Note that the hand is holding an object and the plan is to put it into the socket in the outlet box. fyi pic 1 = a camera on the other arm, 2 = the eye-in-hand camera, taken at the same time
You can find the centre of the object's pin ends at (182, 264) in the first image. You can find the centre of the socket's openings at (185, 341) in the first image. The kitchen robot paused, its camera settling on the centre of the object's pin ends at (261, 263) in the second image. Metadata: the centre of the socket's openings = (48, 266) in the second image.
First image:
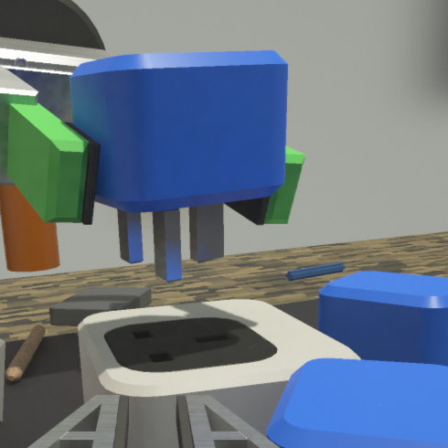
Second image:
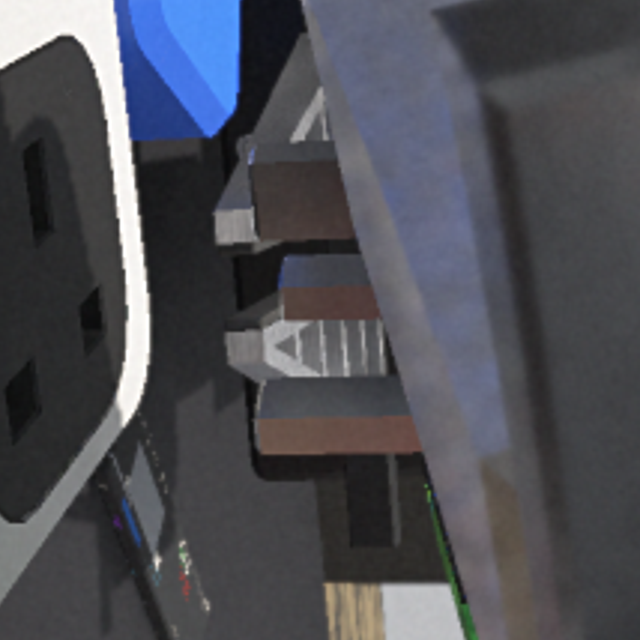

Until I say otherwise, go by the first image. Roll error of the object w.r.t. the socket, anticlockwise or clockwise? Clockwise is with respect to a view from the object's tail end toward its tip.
Anticlockwise

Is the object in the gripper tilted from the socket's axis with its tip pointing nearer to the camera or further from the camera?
Further

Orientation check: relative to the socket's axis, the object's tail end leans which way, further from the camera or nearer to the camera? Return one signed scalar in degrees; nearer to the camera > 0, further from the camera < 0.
5

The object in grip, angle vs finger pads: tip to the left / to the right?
Right
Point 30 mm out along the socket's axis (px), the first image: (181, 229)
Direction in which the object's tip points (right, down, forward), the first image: [0.05, 0.93, 0.37]
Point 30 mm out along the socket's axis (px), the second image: (356, 258)
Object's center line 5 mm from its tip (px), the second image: (314, 261)
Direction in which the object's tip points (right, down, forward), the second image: [-0.97, 0.04, 0.24]
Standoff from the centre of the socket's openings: 21.0 mm
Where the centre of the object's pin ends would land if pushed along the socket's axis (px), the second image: (49, 268)
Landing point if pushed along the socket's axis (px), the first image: (184, 341)
